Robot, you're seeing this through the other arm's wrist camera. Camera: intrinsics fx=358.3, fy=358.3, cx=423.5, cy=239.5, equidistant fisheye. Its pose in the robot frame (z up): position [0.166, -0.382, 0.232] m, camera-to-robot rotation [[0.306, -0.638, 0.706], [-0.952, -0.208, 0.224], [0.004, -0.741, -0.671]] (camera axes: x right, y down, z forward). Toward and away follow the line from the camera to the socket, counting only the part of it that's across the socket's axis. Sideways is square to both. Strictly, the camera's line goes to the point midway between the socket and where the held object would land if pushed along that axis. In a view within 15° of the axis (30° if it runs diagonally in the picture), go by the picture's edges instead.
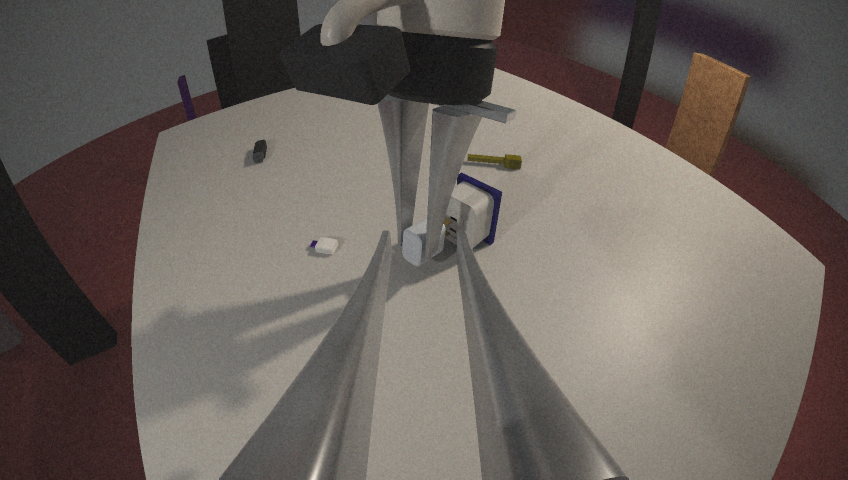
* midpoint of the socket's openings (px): [453, 224]
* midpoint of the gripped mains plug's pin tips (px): [448, 226]
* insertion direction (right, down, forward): [0.68, -0.49, 0.54]
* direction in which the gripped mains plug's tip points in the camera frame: [0.68, -0.41, 0.61]
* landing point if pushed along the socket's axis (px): [450, 224]

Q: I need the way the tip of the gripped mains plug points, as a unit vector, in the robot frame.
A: [0.90, -0.42, -0.11]

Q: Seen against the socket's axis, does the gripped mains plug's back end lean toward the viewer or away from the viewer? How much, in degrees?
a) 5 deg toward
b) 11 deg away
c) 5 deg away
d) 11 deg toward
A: a

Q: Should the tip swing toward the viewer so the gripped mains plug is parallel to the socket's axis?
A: yes

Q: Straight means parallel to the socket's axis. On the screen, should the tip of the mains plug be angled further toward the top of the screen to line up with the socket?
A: Yes

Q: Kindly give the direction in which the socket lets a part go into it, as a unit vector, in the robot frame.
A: [0.90, -0.43, 0.00]

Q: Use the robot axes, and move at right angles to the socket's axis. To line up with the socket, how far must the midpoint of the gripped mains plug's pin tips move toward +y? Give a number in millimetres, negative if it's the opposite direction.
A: -2.8

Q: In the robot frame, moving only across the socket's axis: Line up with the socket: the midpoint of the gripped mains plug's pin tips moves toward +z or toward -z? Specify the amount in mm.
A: 1.9 mm +z

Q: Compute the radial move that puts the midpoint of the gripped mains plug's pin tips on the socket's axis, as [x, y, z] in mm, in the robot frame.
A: [-1.3, -2.8, 1.9]
